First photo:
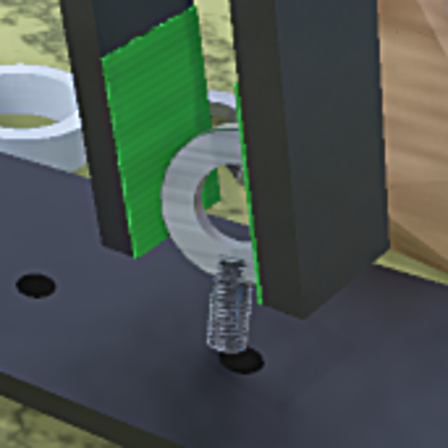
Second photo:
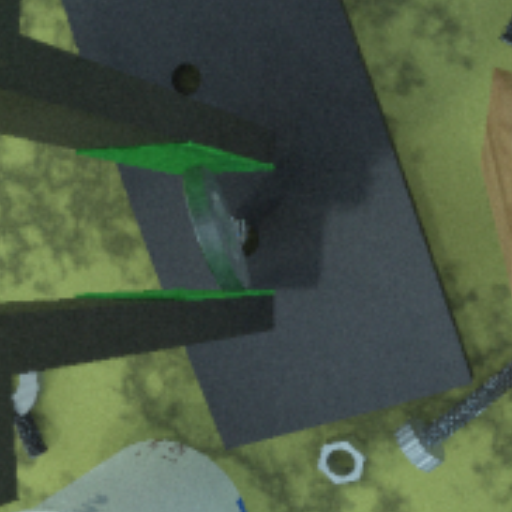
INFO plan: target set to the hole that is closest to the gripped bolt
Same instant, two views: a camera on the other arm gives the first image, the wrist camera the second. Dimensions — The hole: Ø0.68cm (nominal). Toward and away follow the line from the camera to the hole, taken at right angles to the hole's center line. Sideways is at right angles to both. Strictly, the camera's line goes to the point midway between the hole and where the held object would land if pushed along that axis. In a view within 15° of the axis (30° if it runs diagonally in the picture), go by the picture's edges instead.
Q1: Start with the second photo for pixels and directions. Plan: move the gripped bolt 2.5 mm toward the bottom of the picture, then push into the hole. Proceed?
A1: Not yet. Swing the gripped bolt's back end 4 degrees toward the bottom of the picture and 14 degrees away from the viewer, pivoting on its tip. Then make that move, and slide it straight in.
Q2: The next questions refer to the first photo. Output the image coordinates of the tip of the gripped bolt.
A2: (226, 344)
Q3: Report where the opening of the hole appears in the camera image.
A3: (241, 359)
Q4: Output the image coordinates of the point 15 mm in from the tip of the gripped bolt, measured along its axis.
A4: (235, 254)
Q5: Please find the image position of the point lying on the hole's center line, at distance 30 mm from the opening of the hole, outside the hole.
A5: (266, 197)
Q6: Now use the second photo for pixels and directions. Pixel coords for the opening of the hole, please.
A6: (243, 240)
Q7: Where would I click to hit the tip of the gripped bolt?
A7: (235, 231)
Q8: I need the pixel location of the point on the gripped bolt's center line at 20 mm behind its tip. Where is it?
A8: (219, 229)
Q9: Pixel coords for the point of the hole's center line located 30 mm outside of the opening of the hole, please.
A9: (189, 269)
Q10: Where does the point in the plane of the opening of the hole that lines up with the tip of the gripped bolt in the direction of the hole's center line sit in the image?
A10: (238, 229)
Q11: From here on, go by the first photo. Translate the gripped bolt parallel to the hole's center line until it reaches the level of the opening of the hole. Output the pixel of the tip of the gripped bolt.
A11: (224, 355)
